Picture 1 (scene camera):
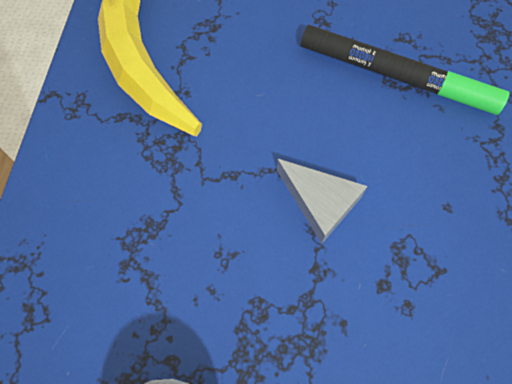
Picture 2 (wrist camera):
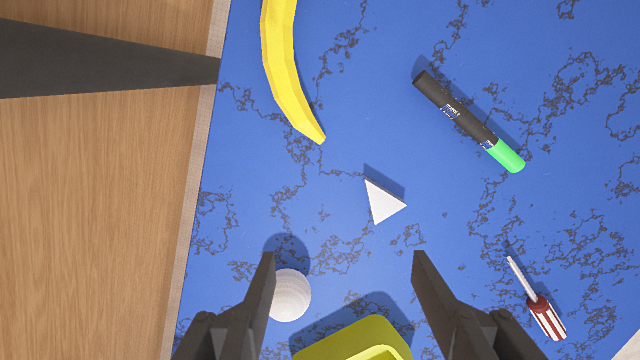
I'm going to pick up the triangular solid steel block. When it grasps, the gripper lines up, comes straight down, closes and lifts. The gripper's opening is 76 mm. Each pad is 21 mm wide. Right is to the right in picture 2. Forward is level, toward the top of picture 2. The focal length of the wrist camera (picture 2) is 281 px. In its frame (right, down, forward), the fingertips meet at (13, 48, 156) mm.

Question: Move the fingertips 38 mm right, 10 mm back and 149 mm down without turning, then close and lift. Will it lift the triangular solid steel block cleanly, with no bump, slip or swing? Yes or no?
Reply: Yes
